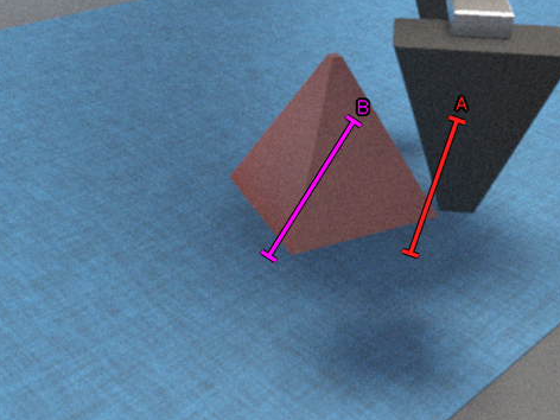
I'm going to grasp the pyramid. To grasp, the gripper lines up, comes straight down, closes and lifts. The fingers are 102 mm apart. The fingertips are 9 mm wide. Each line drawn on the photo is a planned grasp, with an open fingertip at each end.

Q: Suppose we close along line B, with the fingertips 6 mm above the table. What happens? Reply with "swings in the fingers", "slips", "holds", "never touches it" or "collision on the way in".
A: slips
